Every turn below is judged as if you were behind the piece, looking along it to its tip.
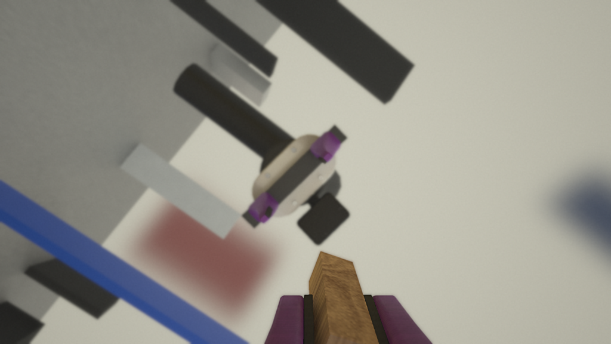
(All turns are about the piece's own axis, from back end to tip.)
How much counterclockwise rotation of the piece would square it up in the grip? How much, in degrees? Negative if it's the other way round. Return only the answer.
19.7
